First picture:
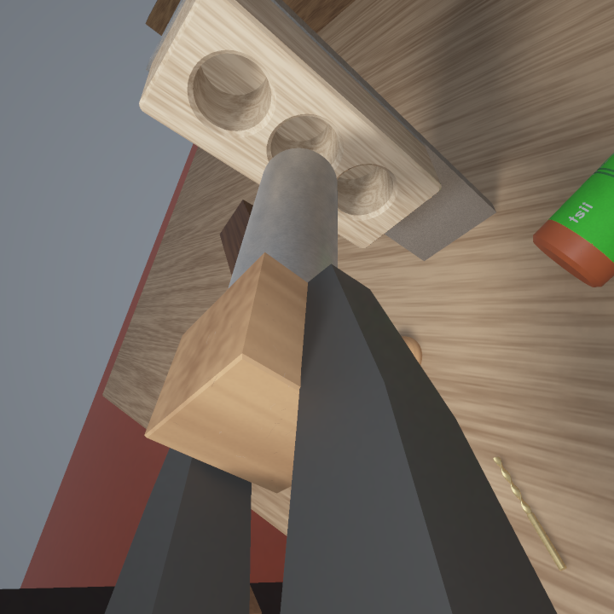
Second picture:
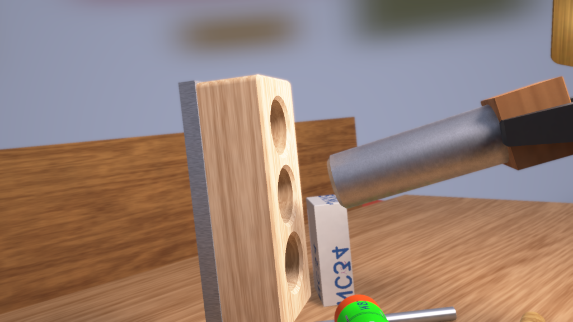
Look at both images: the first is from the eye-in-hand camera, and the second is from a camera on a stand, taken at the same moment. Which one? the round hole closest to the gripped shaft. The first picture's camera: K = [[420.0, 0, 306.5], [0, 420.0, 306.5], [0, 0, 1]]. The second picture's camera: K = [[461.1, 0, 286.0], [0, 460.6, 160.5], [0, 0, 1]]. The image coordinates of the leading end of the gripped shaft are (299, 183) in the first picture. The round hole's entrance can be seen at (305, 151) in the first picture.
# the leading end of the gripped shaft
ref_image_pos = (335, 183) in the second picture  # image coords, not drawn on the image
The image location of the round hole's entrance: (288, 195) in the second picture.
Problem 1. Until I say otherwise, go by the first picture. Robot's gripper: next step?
Tilt the gripped shaft's back end 6 degrees to the right and 12 degrees away from the viewer, pivoting on its tip. Move the gripped shaft 3.4 mm to the right and 3.6 mm away from the viewer. Then push it straight in.
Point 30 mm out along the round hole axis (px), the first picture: (311, 199)
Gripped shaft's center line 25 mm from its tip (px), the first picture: (294, 218)
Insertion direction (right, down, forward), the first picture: [-0.07, -0.80, 0.60]
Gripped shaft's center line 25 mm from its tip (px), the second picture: (385, 167)
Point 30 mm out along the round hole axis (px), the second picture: (346, 192)
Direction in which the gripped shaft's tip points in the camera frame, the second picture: [-0.92, 0.30, 0.25]
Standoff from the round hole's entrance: 24.8 mm
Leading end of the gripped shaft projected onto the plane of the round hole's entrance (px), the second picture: (287, 185)
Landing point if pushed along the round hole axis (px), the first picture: (295, 144)
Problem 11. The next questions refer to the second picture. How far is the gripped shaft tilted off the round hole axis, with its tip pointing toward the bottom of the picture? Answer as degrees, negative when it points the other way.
14
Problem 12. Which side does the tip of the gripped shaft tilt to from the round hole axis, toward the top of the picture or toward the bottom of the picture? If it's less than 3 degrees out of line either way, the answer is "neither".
Down
